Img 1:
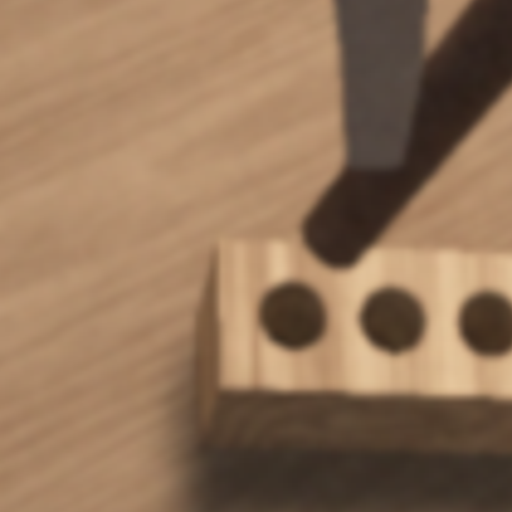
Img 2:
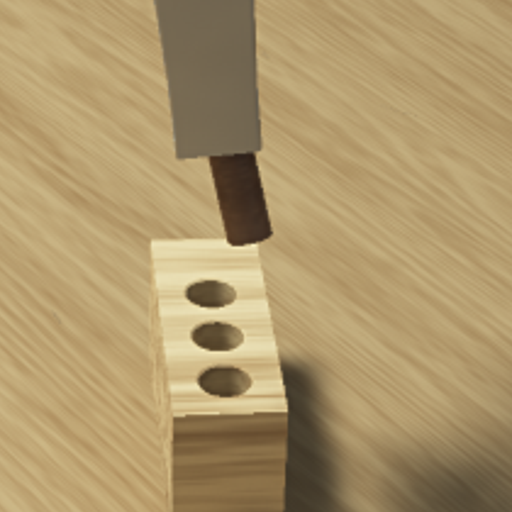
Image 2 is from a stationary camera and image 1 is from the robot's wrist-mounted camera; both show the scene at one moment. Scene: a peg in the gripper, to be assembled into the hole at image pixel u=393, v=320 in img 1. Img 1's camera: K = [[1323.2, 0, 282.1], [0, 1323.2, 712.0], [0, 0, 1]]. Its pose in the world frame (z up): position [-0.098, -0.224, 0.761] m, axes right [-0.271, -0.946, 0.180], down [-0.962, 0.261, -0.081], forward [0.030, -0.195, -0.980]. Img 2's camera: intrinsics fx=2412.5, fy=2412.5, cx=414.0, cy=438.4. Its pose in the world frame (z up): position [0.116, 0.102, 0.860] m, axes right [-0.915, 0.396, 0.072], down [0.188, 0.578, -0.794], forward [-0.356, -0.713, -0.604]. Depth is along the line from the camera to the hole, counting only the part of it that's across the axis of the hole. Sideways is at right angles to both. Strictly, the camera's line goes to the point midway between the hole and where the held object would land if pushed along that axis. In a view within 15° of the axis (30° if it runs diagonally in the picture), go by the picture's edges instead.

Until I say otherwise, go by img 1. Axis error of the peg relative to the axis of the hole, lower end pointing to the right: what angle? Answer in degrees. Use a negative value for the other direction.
-8
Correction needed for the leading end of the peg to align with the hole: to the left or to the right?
Right
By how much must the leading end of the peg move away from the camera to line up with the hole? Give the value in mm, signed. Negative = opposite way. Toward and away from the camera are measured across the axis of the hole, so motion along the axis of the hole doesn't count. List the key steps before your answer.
Img 1: lower end at x=331, y=239, hole at x=393, y=320
Img 2: lower end at x=250, y=238, hole at x=218, y=335
Let g be the gap along the axis, d the offset away from img 1's camera, and s the offset to the right in img 1
s ≈ -13.6 mm
In img 1 it looks 3.5 mm out along the axis: 0.44 g + 0.9 d + 0.06 s = 3.5
In img 2 it looks 19.8 mm out along the axis: 0.82 g + 0.25 d + 0.52 s = 19.8
Solving: g = 36.8 mm, d = -13.2 mm
Final answer: 13.2
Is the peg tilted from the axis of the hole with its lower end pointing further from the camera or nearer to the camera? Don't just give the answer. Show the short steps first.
If it were straight, the peg would be seen about 27° from end-on
It's seen about 47° from end-on
Its rear end leans 47 - 27 = 20° further from the camera, so its lower end points nearer to the camera
Final answer: Nearer
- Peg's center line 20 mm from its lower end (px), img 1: x=412, y=140
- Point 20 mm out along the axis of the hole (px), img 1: x=429, y=269
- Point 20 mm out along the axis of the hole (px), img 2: x=220, y=257
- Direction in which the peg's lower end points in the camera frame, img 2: [0.19, 0.91, 0.37]
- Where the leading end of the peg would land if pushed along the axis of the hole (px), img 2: x=244, y=385
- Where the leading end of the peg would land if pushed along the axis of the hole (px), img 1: x=281, y=339
